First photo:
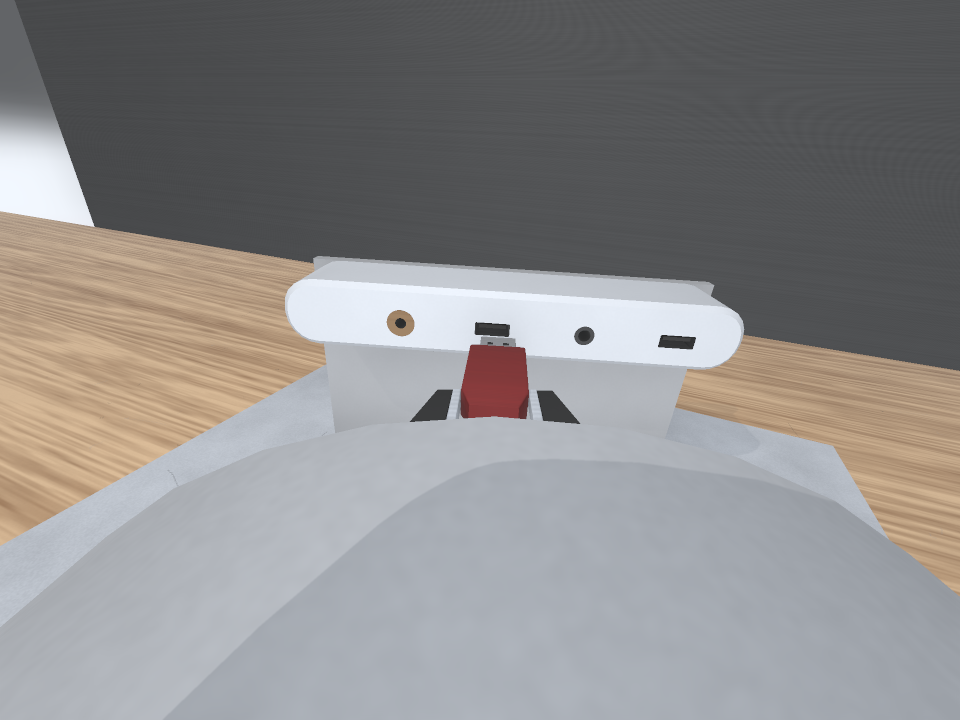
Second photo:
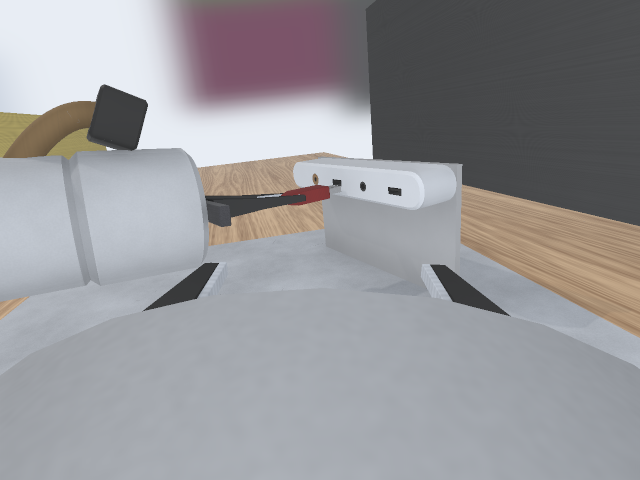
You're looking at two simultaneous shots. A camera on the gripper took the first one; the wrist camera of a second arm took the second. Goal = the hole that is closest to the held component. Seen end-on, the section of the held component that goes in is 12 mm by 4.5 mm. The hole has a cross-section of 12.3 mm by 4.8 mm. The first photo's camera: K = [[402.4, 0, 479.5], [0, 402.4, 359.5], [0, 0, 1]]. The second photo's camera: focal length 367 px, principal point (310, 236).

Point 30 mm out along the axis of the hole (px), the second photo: (304, 189)
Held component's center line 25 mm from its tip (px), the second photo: (309, 194)
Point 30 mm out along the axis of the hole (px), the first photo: (490, 368)
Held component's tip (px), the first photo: (498, 343)
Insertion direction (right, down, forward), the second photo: [0.85, -0.24, 0.47]
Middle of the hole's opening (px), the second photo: (337, 182)
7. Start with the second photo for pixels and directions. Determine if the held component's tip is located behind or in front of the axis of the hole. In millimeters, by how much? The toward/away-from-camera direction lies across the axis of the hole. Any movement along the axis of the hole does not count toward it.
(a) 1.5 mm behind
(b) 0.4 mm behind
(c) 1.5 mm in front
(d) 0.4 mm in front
c
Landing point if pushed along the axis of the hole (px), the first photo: (498, 340)
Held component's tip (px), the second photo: (336, 188)
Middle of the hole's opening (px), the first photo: (492, 329)
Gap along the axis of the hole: 2.1 mm
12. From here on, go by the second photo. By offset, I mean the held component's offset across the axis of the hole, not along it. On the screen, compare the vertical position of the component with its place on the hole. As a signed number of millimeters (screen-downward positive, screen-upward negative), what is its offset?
+4.4 mm
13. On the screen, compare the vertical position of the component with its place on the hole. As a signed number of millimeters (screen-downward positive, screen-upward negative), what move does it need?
-4.4 mm
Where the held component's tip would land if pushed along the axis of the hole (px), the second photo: (339, 187)
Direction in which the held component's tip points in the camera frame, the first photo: [0.07, -0.45, 0.89]
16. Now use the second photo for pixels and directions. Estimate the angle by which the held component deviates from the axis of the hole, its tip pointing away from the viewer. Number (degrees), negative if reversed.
-1
